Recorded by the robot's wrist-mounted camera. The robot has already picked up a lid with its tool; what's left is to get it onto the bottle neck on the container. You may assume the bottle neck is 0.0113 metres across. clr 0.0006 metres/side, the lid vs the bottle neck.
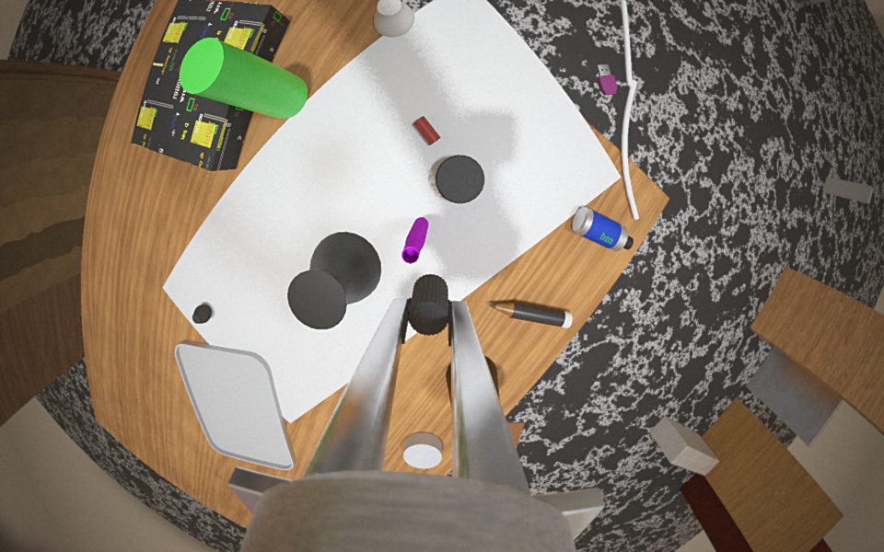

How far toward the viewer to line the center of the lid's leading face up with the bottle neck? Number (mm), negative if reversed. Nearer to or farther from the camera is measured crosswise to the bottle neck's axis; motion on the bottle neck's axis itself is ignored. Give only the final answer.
3.4

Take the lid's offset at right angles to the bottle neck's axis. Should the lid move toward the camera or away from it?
toward

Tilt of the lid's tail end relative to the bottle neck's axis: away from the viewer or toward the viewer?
Away

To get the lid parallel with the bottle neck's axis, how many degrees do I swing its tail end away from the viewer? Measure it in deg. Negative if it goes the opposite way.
-7.2

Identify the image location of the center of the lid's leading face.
(430, 289)

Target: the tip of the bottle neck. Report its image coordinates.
(410, 255)

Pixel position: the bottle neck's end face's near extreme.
(411, 246)

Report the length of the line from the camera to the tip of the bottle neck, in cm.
21.0 cm

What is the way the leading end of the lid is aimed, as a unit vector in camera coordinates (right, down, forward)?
[0.00, -0.44, 0.90]

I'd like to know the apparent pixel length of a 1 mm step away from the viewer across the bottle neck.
1.5

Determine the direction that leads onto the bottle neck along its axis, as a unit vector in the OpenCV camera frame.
[-0.02, -0.32, 0.95]

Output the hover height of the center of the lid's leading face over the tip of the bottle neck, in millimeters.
43.0 mm

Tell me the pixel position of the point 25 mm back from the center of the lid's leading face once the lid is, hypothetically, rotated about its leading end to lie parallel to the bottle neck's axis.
(429, 309)

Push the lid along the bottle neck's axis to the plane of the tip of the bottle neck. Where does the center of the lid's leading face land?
(432, 265)
